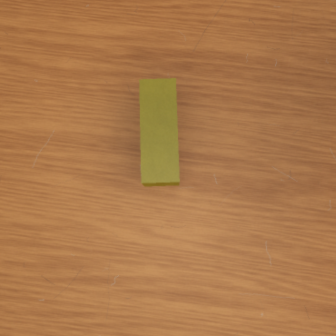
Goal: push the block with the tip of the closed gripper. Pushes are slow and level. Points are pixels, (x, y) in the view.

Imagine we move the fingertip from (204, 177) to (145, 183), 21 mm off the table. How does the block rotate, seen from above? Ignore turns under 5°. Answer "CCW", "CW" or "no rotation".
CW
